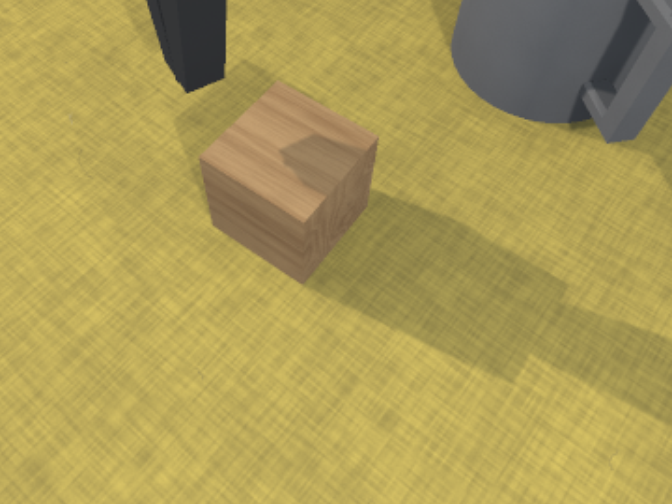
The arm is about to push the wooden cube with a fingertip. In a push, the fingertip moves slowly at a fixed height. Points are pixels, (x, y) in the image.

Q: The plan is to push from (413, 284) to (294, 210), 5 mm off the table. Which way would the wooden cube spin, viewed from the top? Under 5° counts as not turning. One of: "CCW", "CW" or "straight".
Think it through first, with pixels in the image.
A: In the image, it goes mostly left.
The center of mass is at (290, 183). Projected to the push's height, it's at (290, 208).
The push's line passes through the center of mass.
Pushing left, through the center of mass, slides it with almost no turn.
Answer: straight
